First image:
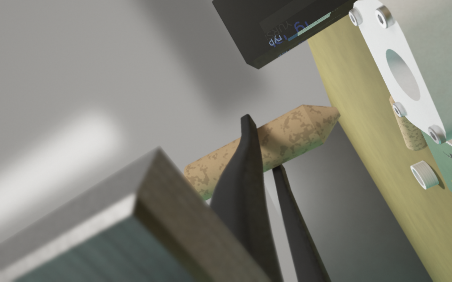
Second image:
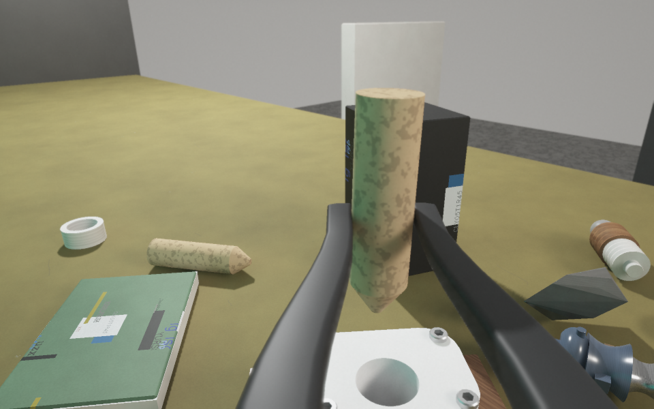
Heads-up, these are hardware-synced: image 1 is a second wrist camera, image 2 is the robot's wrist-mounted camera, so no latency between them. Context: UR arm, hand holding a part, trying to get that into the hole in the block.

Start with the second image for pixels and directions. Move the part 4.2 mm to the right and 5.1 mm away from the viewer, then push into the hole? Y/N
No. That move goes the wrong way. Shift the part 4.2 mm to the right and 5.1 mm toward the viewer. Then push it straight in.
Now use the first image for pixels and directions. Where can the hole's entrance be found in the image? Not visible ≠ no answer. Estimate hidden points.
(402, 75)
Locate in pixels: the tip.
(338, 111)
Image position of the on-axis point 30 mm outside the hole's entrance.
(319, 119)
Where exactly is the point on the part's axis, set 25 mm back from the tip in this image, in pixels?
(278, 141)
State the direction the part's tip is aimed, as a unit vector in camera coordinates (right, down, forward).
[0.85, -0.45, -0.27]
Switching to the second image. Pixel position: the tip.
(376, 309)
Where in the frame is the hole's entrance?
(387, 380)
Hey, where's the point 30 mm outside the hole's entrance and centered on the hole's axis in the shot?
(391, 300)
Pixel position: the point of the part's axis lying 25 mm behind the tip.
(381, 236)
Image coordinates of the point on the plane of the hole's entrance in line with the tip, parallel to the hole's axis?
(374, 367)
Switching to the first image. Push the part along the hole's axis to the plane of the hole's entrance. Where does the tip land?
(398, 79)
